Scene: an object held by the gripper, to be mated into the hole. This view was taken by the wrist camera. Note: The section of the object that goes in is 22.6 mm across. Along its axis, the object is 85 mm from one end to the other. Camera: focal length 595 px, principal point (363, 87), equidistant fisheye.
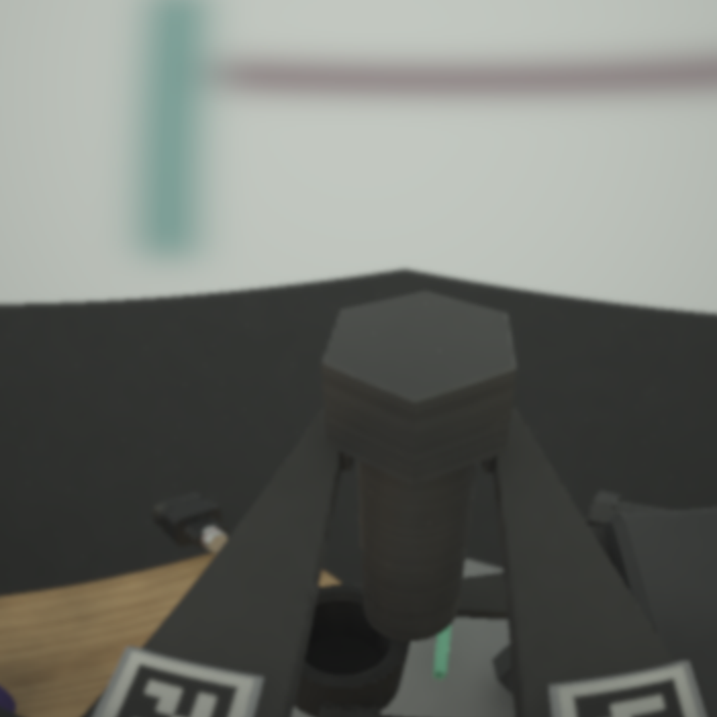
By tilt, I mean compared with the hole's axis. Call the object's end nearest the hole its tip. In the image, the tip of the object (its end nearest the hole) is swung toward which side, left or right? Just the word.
right
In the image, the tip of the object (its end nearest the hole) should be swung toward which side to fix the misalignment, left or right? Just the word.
left
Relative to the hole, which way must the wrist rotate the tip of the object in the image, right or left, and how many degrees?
Left, 4 degrees
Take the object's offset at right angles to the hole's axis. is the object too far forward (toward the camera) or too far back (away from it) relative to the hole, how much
too far back, 3.1 mm
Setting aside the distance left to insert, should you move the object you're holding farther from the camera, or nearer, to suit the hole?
Nearer
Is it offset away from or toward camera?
Away
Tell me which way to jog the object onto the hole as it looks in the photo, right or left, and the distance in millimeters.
Left, 15.8 millimeters
